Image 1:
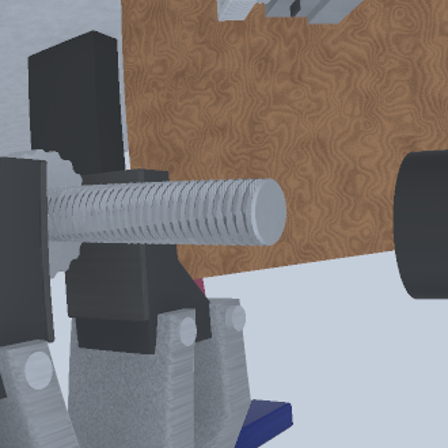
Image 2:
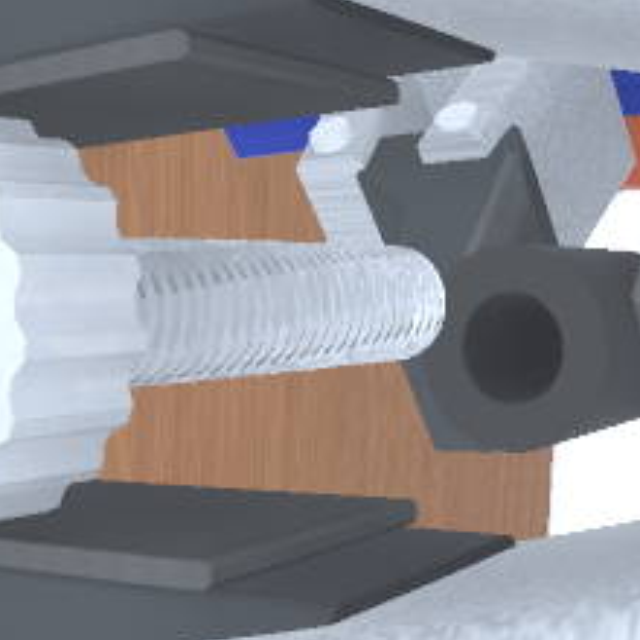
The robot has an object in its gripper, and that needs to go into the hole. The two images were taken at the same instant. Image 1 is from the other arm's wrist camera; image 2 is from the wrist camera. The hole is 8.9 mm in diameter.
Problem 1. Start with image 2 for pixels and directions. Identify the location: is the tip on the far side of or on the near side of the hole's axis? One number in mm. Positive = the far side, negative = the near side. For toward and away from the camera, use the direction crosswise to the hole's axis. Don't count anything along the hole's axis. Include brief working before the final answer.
Image 2: tip at (399, 302), hole at (511, 348)
Image 1: tip at (271, 212), hole at (416, 225)
Let g be the gap along the axis, d the offset away from image 2's camera, and s the offset downward in image 2
s ≈ -4.0 mm
In image 2 it looks 7.6 mm out along the axis: 0.37 g + 0.93 d + 0.04 s = 7.6
In image 1 it looks 16.7 mm out along the axis: 0.96 g - 0.01 d - 0.29 s = 16.7
Solving: g = 16.2 mm, d = 1.9 mm
Final answer: 1.9
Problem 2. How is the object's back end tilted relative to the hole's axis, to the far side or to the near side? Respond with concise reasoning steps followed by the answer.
If it were straight, the object would be seen about 27° from end-on
It's seen about 29° from end-on
Its back end leans 29 - 27 = 2° to the far side, so its tip points to the near side
Final answer: Far side
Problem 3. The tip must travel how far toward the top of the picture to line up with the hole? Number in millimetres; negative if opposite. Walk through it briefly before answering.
Tip at (399, 302), hole at (511, 348)
Gap along the axis ≈ 16.2 mm
Pushed straight in, it lands at (487, 299)
Its miss has a component of 50.7 px toward the top of the picture
Scale that way ≈ 12.78 px/mm
Offset = 50.7 / 12.78 = 4.0 mm
Final answer: -4.0
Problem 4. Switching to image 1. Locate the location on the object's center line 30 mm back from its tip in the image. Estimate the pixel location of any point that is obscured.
(89, 213)
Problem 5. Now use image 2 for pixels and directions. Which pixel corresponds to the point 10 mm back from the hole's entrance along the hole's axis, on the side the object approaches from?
(462, 354)
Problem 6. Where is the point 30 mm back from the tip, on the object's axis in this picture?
(127, 312)
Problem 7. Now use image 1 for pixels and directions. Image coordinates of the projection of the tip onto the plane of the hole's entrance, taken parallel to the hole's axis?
(405, 206)
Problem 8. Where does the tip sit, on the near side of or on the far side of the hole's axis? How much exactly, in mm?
Near side, 3.8 mm
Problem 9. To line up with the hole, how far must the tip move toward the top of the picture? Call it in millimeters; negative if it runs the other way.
-2.1
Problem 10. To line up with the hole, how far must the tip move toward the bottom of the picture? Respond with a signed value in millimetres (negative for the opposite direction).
2.1
